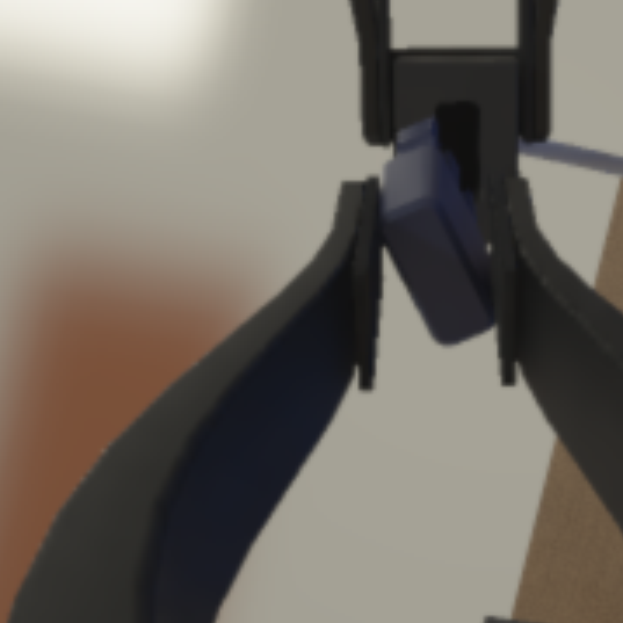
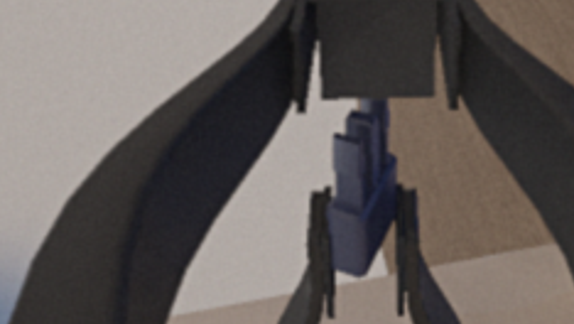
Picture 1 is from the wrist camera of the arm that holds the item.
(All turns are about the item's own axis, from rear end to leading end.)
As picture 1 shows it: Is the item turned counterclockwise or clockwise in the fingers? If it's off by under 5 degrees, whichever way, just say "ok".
counterclockwise
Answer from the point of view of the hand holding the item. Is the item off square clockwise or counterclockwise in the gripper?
counterclockwise
